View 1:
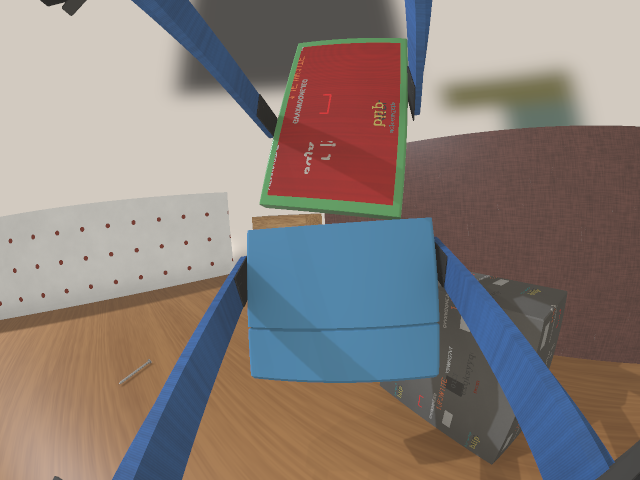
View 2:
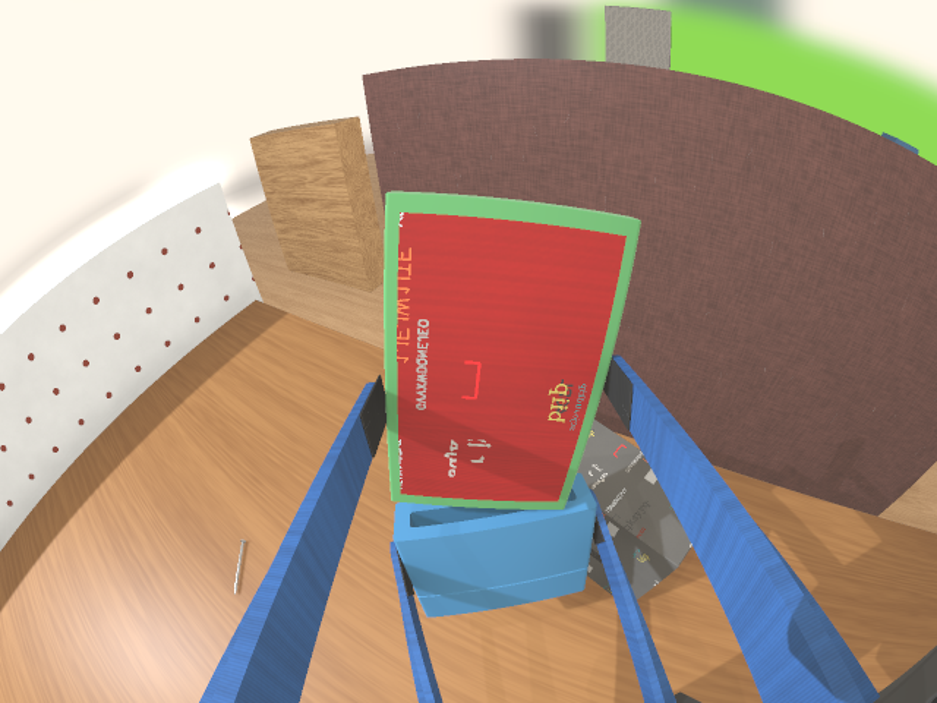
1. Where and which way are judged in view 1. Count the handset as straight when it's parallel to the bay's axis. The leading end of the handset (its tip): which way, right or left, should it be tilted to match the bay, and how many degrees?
Right, 11°

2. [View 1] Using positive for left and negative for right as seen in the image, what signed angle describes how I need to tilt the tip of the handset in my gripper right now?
-11°

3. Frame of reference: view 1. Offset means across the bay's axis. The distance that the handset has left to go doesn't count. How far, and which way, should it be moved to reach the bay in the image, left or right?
5.5 mm right

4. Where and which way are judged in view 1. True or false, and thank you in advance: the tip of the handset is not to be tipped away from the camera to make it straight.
True

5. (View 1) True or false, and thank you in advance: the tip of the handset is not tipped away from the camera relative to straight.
False

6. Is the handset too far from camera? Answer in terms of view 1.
No

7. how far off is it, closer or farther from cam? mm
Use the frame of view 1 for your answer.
closer, 1.6 mm

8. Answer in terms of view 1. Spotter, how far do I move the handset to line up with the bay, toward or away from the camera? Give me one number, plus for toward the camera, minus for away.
-1.6 mm
